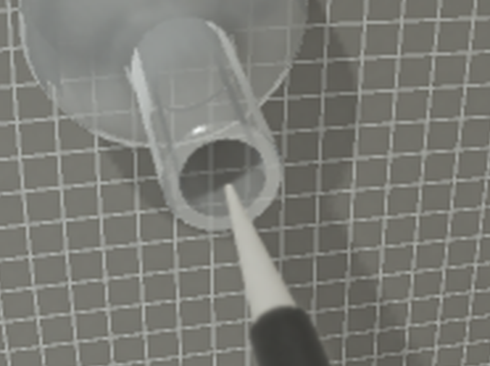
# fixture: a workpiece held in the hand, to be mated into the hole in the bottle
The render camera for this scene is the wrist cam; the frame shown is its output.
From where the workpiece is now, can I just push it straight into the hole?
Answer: No. Tilt the workpiece's rear end 8° away from the camera, pivoting on its tip. Shift the workpiece 5 mm away from the camera. Then push it straight in.
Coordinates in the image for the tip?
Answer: (228, 187)
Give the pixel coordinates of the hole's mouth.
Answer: (223, 178)
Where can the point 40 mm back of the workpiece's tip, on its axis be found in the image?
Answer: (278, 325)
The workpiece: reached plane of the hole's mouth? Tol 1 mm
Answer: No
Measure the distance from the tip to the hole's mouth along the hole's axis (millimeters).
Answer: 12 mm
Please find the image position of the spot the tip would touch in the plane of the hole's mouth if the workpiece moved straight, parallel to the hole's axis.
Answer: (214, 148)
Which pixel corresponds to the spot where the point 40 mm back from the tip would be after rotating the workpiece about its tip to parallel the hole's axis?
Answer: (294, 361)
